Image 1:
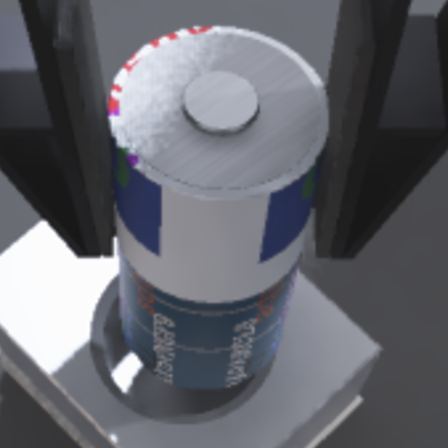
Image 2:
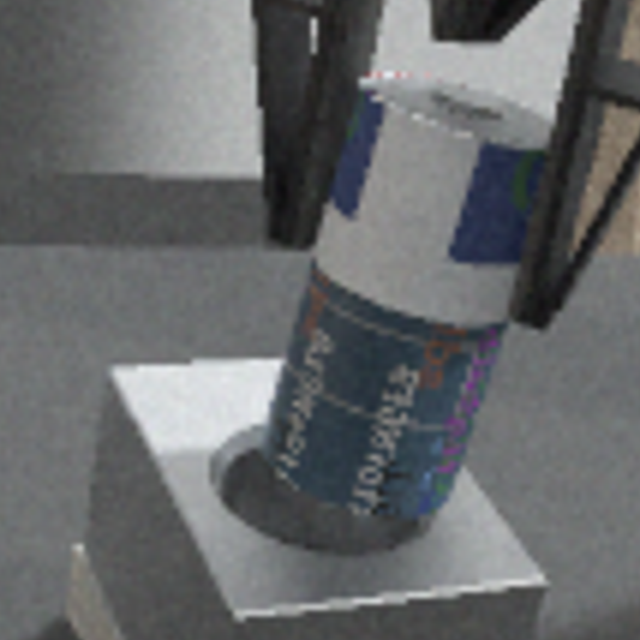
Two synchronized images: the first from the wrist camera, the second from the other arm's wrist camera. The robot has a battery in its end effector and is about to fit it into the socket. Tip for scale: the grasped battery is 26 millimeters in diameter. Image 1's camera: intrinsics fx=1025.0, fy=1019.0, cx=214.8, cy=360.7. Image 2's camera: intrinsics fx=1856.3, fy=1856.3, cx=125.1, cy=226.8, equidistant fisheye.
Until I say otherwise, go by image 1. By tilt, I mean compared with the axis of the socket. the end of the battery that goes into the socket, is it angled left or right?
left
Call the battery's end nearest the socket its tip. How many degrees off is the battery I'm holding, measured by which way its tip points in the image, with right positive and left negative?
-3°
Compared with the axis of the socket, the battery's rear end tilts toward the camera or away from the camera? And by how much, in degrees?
9° away
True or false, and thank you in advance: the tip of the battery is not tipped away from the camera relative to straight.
True
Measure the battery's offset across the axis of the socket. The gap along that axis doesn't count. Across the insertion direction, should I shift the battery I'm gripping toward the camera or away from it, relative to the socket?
I should shift it toward the camera.
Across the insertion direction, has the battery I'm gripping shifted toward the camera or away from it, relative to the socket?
It has shifted away from the camera.
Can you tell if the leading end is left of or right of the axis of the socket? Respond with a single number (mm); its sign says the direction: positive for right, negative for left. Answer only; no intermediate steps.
3.2
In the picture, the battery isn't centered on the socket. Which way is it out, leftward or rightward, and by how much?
Rightward, 3.2 mm
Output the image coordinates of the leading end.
(203, 317)
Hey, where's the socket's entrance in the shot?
(183, 333)
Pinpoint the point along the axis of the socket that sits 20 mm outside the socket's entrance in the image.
(181, 287)
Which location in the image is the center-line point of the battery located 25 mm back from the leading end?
(210, 228)
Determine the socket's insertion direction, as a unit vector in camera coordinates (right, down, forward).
[-0.01, 0.30, 0.95]
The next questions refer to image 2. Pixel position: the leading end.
(355, 468)
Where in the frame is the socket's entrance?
(324, 484)
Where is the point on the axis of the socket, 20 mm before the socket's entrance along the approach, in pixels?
(352, 353)
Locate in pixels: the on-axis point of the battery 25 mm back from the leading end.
(409, 294)
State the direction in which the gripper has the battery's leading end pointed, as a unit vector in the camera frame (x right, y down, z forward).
[-0.23, 0.92, 0.33]
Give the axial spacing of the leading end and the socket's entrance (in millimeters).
2.8
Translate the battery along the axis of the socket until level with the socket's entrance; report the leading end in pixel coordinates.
(351, 485)
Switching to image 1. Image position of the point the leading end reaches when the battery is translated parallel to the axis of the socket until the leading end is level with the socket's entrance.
(203, 322)
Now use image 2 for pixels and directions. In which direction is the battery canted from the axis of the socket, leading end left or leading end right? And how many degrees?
5° left
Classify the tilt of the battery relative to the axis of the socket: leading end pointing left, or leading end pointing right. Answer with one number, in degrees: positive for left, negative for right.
5
